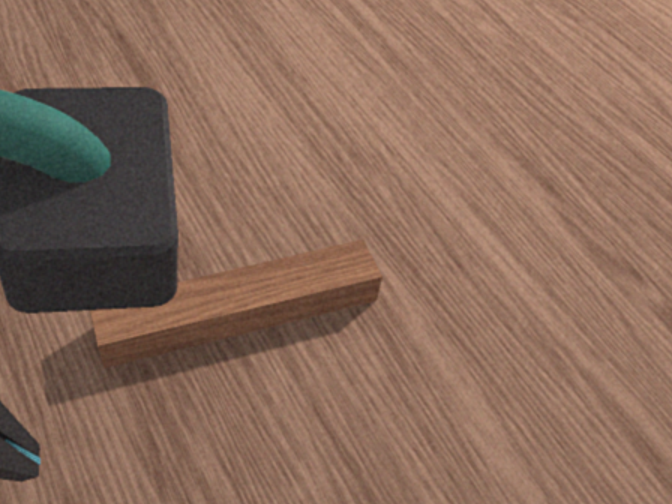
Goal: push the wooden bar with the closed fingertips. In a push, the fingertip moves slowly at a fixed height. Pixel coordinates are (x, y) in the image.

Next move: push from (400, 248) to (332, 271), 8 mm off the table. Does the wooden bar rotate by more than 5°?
No
